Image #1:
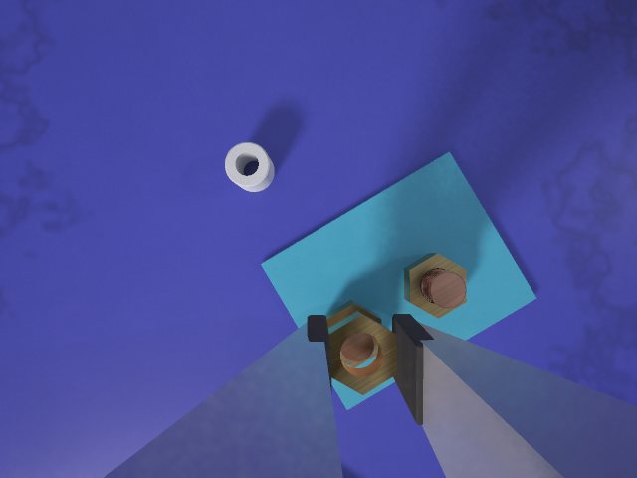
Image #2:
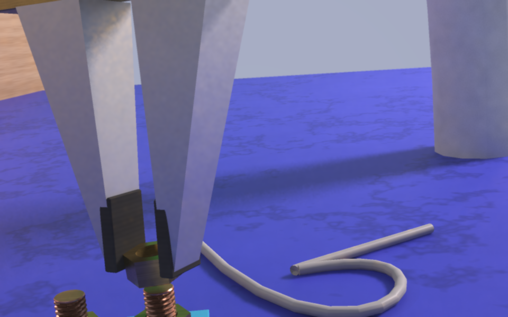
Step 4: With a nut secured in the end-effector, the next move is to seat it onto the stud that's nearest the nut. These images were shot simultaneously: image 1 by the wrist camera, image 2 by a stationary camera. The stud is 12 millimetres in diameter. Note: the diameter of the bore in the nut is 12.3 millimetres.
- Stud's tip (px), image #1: (356, 344)
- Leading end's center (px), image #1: (358, 347)
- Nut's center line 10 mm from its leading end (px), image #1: (362, 354)
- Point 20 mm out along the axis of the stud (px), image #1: (363, 362)
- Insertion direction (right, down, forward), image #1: [0.01, 0.01, 1.00]
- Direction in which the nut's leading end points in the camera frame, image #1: [-0.02, 0.08, 1.00]
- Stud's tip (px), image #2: (158, 287)
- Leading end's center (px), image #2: (156, 275)
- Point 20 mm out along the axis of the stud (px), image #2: (152, 236)
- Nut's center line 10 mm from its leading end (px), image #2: (152, 251)
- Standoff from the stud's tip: 4.7 mm
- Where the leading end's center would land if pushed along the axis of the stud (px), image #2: (158, 287)
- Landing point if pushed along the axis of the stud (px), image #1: (356, 343)
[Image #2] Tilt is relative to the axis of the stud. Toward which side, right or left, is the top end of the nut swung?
left
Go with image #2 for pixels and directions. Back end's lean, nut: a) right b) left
b
